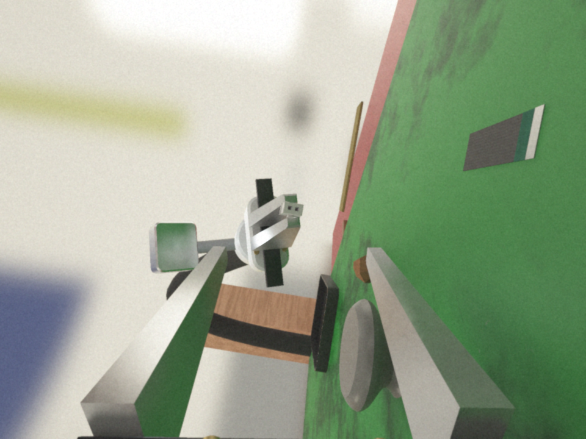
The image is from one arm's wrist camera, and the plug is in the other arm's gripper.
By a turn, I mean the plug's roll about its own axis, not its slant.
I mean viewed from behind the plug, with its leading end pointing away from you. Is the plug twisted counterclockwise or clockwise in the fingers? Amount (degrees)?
Counterclockwise, 15 deg
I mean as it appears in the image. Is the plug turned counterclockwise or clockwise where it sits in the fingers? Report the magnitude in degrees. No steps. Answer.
Clockwise, 15 deg
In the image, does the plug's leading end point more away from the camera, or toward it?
Toward
